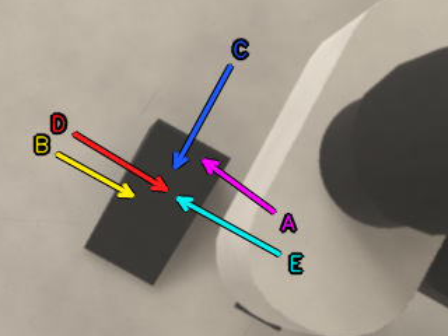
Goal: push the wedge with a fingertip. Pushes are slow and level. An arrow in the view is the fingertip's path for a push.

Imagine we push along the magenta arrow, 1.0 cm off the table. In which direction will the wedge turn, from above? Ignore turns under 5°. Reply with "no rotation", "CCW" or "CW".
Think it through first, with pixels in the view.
The push goes from [273, 211] to [204, 161].
In the view, it goes mostly left.
The center of mass is at [163, 187].
The push's line passes above the center of mass.
Pushing left, above the center of mass, turns it counterclockwise.
Answer: CCW
